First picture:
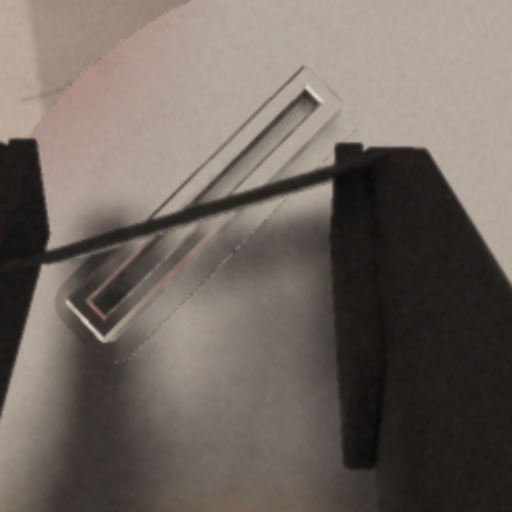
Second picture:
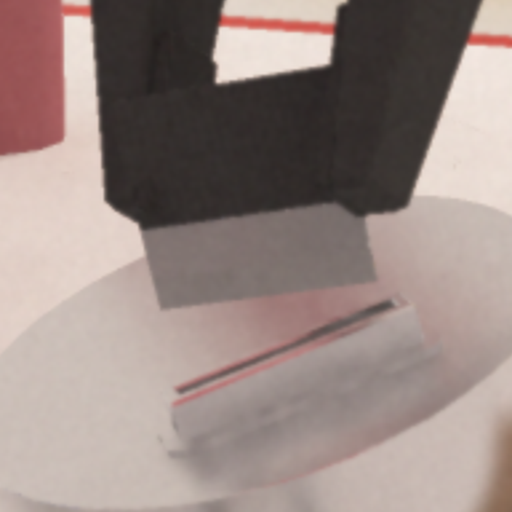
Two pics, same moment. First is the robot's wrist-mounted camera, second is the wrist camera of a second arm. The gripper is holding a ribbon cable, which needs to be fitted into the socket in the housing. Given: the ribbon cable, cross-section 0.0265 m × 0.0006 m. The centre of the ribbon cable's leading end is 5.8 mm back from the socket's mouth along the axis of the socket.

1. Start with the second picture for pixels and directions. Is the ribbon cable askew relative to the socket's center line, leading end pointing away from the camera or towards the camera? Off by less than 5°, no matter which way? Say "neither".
neither
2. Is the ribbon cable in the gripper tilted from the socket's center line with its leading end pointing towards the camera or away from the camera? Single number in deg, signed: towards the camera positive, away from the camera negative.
4
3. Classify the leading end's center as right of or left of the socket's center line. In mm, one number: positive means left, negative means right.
0.4
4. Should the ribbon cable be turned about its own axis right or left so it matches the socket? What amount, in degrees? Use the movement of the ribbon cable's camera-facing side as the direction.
right, 29°
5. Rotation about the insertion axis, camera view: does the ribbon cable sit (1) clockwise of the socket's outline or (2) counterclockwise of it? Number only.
1
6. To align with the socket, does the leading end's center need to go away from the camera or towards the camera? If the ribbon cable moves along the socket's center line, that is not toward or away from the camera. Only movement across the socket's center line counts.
towards
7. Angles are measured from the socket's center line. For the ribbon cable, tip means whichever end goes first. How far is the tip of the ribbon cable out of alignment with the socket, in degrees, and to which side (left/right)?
4 degrees, left
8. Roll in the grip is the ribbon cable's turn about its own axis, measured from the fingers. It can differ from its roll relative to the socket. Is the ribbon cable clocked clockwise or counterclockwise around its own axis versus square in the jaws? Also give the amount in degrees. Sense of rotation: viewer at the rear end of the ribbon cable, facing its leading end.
counterclockwise, 17°
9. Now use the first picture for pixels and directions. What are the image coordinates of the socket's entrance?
(206, 199)
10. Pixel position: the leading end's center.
(221, 212)
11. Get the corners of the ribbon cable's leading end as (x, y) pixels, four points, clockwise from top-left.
(80, 251), (361, 166), (363, 173), (82, 258)
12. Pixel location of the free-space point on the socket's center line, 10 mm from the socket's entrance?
(197, 185)
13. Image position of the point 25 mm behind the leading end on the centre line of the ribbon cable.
(188, 211)
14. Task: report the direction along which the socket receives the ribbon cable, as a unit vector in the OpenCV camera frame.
[0.03, 0.21, 0.98]
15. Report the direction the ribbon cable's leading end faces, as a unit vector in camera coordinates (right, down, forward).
[0.05, 0.12, 0.99]
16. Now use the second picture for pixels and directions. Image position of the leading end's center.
(267, 295)
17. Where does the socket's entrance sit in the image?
(286, 346)
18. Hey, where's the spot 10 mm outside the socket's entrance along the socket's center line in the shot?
(262, 270)
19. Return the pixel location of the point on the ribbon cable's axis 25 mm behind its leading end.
(218, 86)
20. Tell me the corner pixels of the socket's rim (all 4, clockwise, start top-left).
(175, 387), (391, 299), (396, 304), (179, 393)
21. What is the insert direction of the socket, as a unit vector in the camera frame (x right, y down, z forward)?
[0.28, 0.84, 0.48]
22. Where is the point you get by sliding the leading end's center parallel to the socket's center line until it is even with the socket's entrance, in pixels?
(280, 338)
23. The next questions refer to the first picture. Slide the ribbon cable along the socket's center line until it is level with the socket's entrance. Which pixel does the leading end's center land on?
(225, 218)
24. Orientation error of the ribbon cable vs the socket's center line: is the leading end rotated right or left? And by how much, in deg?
right, 1°
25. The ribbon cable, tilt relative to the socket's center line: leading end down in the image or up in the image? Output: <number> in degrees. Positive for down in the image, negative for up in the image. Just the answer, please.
-6
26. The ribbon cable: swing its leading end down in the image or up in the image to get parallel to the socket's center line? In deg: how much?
down, 6°
